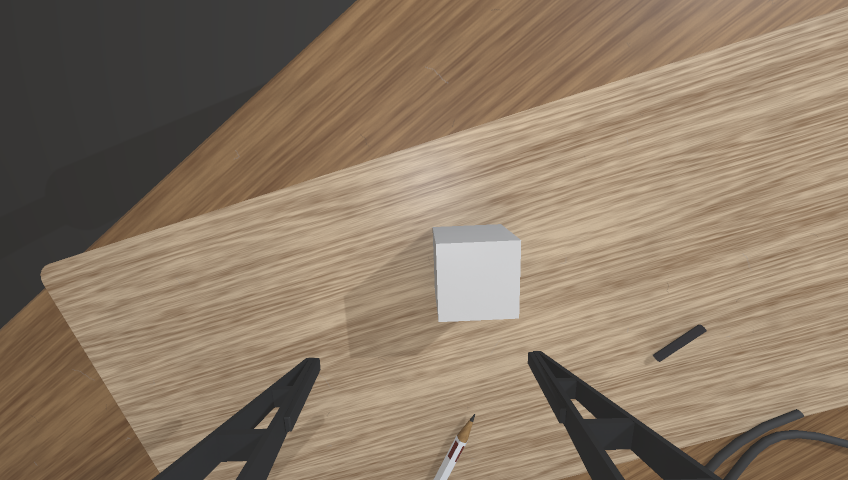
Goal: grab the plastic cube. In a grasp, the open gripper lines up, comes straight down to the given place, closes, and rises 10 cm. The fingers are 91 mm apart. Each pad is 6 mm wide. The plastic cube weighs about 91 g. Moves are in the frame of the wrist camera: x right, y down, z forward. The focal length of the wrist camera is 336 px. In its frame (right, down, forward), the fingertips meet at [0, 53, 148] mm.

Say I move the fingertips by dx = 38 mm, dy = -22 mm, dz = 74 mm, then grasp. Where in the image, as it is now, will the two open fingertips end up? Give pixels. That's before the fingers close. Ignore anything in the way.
[413, 288] and [551, 284]

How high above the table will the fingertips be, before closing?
16 mm

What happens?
It's held firmly, and lifts cleanly.
